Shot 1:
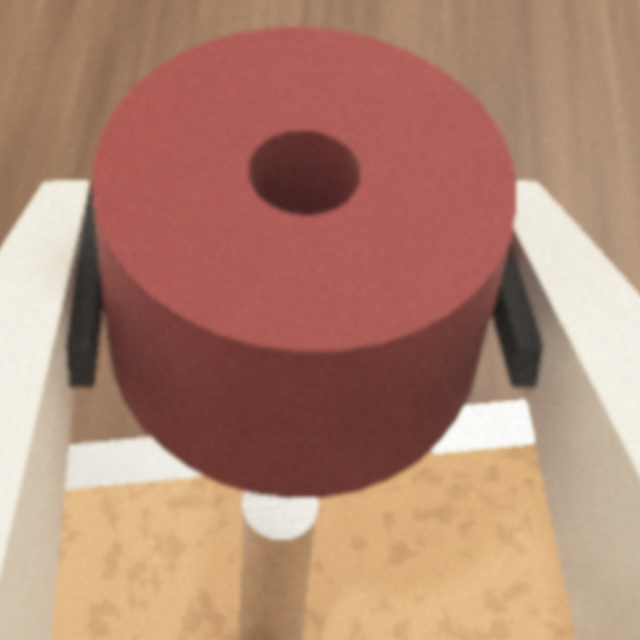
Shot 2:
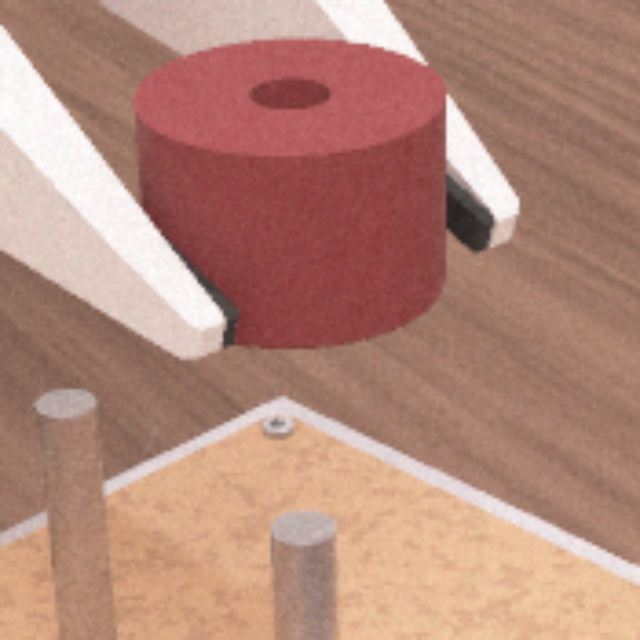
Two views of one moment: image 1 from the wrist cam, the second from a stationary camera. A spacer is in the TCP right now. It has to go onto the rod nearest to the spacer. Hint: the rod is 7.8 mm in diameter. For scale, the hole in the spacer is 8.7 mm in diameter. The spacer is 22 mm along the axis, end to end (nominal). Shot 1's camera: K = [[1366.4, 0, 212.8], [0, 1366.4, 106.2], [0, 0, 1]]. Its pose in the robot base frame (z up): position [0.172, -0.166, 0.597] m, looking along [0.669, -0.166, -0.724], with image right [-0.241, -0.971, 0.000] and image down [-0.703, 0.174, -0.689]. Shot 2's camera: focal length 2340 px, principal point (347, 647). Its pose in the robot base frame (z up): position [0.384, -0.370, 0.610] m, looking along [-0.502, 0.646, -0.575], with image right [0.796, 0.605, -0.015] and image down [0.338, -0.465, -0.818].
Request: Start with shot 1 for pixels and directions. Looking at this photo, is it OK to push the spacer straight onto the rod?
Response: Yes. It's lined up and straight, so guide it straight on.
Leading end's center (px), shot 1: (292, 331)
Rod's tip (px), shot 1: (279, 504)
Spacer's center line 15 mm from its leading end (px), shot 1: (300, 225)
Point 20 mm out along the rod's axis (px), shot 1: (287, 403)
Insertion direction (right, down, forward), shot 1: [0.00, 0.69, 0.72]
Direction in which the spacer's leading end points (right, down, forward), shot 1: [0.00, 0.69, 0.73]
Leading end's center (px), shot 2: (296, 281)
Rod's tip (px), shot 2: (303, 527)
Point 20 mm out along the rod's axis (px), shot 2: (298, 377)
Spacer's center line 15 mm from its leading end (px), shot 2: (292, 153)
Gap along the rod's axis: 32 mm
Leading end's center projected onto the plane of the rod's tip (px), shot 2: (303, 527)
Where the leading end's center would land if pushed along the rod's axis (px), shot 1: (279, 503)
